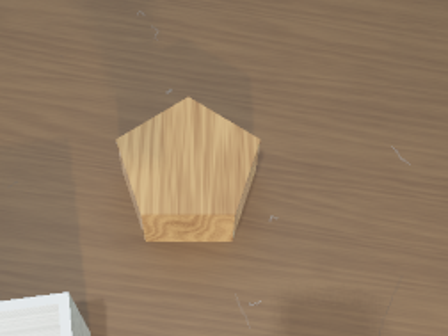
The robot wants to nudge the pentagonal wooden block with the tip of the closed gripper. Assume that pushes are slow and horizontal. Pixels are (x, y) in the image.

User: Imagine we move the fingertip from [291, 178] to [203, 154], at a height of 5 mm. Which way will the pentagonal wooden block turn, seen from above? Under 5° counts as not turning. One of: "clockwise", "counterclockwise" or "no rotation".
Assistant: counterclockwise
